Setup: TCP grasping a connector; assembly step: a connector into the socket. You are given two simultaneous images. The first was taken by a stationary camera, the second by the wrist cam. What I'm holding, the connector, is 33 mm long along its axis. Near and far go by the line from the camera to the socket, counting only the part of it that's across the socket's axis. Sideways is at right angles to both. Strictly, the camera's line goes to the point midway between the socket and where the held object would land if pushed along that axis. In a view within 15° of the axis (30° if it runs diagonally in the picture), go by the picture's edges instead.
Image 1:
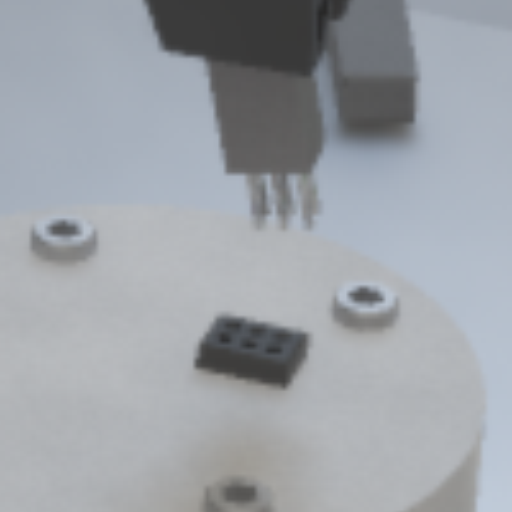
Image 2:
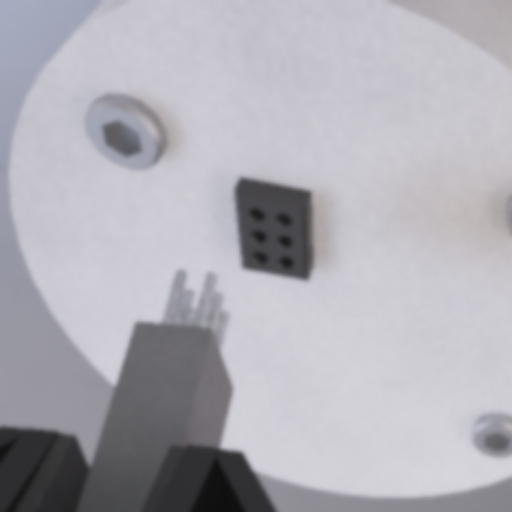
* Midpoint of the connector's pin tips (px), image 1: (287, 220)
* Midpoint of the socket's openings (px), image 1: (253, 337)
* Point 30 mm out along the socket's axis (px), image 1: (270, 73)
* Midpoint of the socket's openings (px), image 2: (272, 239)
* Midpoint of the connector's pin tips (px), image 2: (204, 293)
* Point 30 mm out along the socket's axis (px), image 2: (183, 451)
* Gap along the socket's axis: 12.3 mm
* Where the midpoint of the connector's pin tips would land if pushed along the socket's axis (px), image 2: (239, 218)
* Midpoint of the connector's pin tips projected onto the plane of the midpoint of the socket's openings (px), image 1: (280, 326)
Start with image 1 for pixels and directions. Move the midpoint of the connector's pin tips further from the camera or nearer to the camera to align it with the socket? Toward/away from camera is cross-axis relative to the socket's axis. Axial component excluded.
Nearer
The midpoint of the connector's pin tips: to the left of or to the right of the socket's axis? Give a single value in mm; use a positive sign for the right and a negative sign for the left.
+2.6
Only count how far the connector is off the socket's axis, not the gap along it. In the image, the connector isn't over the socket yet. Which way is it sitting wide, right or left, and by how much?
Right, 2.6 mm
